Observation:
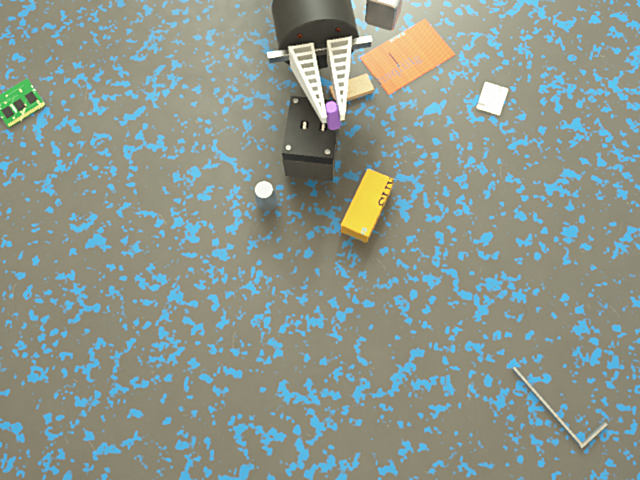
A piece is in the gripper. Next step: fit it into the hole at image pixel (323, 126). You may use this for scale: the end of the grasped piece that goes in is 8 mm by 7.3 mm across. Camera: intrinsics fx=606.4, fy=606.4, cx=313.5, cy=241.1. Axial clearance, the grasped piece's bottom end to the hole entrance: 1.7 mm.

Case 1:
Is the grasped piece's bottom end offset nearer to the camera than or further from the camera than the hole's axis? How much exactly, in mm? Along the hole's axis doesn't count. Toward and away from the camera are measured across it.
4 mm nearer
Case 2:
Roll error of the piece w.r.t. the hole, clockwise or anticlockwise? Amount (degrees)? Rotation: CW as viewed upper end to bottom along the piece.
Hard to tell from this view: somewhere between 8° anticlockwise and 38° anticlockwise. I'd look again from closer, or from another side.
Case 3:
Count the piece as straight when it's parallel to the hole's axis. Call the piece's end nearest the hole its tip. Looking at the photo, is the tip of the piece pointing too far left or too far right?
It's pointing too far right.
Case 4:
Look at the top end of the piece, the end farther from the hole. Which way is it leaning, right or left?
Left
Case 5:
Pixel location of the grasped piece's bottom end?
(335, 129)
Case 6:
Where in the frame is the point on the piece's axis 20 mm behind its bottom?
(333, 118)
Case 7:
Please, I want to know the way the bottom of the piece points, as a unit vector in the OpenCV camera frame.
[0.12, 0.30, 0.95]
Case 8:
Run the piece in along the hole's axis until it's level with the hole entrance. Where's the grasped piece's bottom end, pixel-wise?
(335, 130)
